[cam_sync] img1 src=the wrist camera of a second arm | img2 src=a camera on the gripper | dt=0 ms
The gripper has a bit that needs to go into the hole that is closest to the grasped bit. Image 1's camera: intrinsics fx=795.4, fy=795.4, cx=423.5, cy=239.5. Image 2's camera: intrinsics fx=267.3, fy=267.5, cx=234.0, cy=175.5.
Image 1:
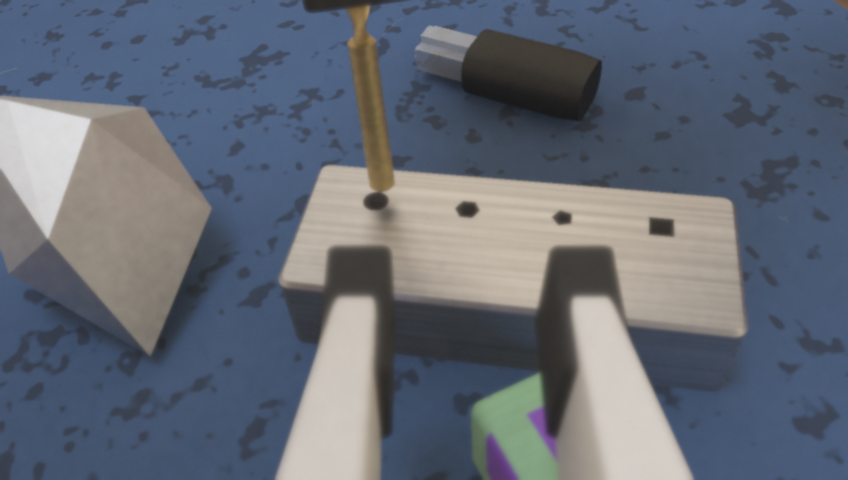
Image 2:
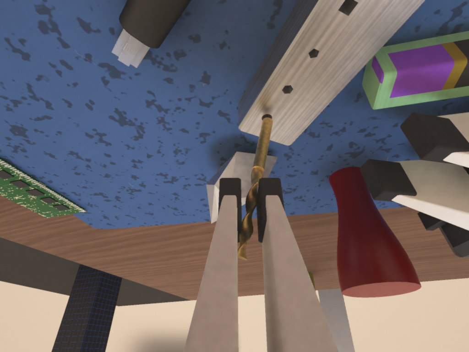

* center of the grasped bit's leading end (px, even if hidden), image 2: (267, 120)
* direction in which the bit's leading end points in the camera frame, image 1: [0.09, 0.79, 0.60]
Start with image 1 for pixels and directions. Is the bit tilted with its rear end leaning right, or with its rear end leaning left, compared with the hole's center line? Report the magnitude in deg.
0°
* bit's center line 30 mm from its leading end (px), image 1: (362, 46)
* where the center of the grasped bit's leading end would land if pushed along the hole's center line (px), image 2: (267, 115)
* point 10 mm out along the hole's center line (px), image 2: (268, 132)
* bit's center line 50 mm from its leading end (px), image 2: (250, 208)
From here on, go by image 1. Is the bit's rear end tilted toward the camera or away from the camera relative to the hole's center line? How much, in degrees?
away, 12°
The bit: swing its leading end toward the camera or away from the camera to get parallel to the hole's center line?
away
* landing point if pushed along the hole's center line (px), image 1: (384, 199)
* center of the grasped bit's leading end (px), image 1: (382, 186)
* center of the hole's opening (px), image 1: (375, 201)
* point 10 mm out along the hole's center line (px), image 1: (370, 165)
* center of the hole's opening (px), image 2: (266, 118)
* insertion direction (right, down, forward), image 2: [0.00, -0.82, 0.57]
